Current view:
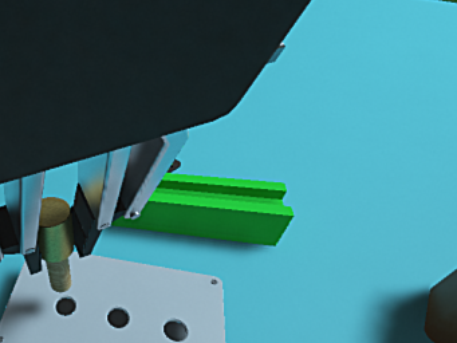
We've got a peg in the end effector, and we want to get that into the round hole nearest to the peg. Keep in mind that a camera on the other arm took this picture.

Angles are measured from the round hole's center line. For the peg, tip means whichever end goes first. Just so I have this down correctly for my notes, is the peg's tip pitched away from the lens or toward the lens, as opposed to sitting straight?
Toward
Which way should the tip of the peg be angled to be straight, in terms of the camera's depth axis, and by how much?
Away from the camera, 3°
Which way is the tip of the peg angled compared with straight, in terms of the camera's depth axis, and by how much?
Toward the camera, 3°
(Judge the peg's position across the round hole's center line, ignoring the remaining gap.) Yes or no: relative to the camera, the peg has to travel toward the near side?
Yes
